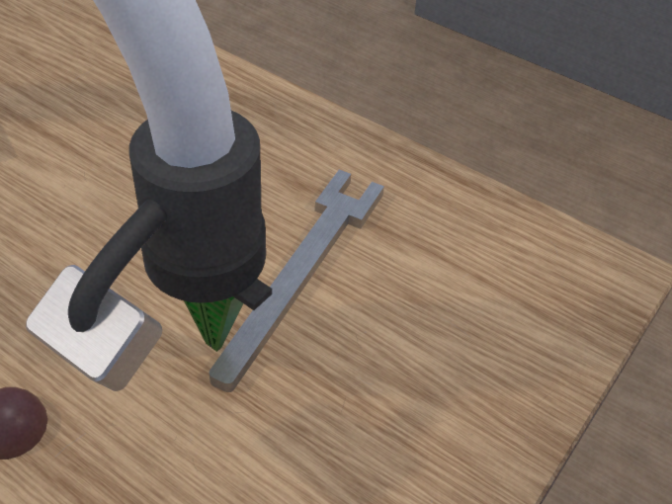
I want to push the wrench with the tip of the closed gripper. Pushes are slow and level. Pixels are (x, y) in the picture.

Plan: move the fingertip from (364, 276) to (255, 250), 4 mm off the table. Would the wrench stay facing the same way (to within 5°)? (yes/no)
no
